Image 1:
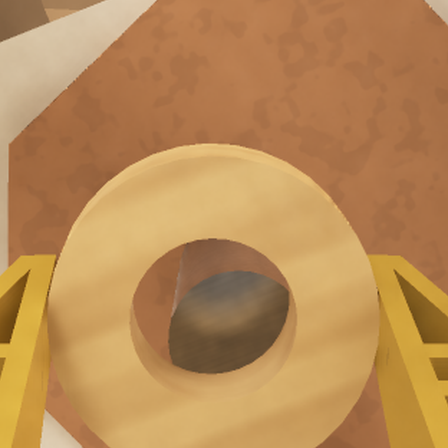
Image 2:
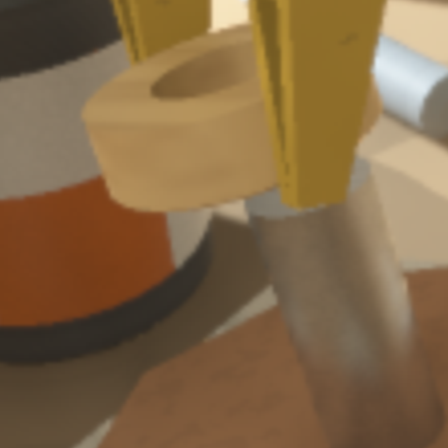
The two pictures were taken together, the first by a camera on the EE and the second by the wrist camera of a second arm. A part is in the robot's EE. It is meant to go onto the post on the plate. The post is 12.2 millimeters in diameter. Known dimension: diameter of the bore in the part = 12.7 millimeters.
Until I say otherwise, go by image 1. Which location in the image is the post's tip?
[239, 340]
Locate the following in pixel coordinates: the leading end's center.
[211, 297]
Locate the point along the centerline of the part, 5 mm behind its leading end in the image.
[212, 312]
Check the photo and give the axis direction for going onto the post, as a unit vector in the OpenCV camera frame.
[0.04, -0.09, 1.00]
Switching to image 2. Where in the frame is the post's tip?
[307, 184]
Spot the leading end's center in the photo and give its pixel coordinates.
[245, 146]
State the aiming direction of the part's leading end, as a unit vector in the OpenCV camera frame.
[0.29, 0.90, 0.32]
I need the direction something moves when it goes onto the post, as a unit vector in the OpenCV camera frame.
[0.28, 0.89, 0.36]
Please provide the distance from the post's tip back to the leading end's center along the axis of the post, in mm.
7.1
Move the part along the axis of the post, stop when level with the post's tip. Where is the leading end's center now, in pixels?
[269, 215]
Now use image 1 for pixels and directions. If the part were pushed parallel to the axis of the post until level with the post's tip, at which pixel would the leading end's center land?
[212, 278]
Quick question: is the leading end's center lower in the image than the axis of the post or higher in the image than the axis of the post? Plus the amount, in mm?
5.4 mm higher
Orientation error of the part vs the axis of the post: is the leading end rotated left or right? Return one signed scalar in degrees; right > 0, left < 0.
-2
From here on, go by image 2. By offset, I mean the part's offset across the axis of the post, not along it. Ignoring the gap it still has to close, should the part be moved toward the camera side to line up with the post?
No
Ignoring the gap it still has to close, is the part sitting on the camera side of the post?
Yes
